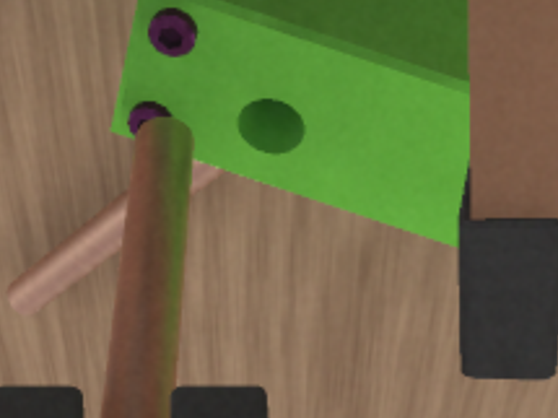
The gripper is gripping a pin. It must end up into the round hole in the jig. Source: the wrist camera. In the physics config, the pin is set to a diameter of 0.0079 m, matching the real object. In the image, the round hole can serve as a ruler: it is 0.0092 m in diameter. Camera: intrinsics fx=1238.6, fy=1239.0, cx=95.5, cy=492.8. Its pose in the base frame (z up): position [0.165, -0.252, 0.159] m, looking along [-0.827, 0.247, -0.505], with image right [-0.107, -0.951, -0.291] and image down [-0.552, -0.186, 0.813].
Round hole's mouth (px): [270, 127]
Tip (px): [164, 142]
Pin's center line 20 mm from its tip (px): [155, 238]
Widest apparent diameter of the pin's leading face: 60 px
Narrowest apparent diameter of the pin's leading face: 51 px
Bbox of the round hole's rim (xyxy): [237, 98, 304, 154]
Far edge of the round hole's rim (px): [260, 151]
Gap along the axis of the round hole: 7.0 mm
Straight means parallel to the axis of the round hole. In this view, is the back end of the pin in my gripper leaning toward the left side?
No
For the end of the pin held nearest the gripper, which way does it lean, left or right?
right
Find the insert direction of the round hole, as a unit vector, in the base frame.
[0.00, 0.00, -1.00]
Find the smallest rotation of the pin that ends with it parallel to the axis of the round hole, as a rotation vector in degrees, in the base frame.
[-12, -6, 0]
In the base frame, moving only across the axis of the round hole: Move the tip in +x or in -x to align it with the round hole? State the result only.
-x
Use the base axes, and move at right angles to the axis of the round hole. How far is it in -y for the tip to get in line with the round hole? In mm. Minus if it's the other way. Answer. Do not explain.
12.8
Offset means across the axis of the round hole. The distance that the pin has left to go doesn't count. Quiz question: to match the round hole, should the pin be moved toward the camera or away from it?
Toward it
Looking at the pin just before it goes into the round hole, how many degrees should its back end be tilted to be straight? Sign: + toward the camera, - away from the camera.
-10°
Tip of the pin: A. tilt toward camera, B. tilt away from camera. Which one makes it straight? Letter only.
A
